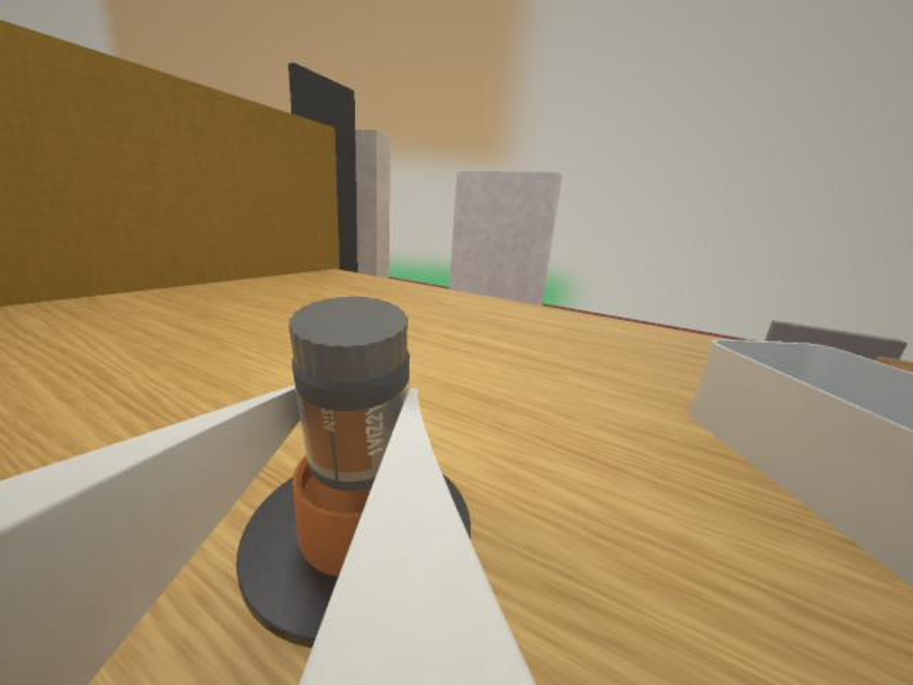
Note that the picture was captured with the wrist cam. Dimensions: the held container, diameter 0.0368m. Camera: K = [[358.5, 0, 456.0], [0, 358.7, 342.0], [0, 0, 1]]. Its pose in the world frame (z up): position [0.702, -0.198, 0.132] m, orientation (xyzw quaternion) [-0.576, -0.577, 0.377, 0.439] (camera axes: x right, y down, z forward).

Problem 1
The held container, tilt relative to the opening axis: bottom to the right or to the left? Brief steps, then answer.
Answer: Bottom at (359, 454)
50 mm back along its center line: (352, 341)
If it were straight, that would be at (356, 331)
The difference has a component of 4.8 px to the left
At about 3.15 px/mm, that's 4.8 / 3.15 = 1.5 mm
Its tail end leans asin(1.5 / 50) = 2° that way, so its bottom points to the right
=> right

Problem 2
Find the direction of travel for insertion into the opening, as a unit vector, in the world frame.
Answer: [0.00, 0.00, -1.00]

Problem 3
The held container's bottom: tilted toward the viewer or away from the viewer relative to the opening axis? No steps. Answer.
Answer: away

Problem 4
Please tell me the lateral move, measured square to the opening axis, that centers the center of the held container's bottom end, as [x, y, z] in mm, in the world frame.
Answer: [-4.8, -0.1, 0.0]

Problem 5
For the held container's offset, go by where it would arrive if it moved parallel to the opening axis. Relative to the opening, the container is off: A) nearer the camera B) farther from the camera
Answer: A

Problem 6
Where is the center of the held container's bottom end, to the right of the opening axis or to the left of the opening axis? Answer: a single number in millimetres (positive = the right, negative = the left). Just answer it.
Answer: -0.9

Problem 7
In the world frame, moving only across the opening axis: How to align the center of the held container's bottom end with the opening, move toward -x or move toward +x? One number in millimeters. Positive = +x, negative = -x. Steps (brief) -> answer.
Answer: Move to the right ≈ 0.9 mm, along [-0.21, 0.98, 0.00]
Move away from the viewer ≈ 4.7 mm, along [-0.98, -0.21, 0.00]
x: 0.9 × -0.21 + 4.7 × -0.98 = -4.8 mm
=> -4.8

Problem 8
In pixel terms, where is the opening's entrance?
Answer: (361, 466)

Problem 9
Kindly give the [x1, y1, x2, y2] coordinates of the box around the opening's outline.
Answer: [301, 434, 418, 509]

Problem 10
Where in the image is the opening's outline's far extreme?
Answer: (361, 434)

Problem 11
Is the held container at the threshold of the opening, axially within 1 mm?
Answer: no

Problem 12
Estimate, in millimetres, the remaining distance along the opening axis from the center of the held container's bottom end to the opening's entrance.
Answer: 9.4 mm

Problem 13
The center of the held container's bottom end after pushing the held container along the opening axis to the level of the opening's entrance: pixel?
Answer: (359, 474)

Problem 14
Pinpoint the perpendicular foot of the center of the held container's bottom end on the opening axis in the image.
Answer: (361, 446)
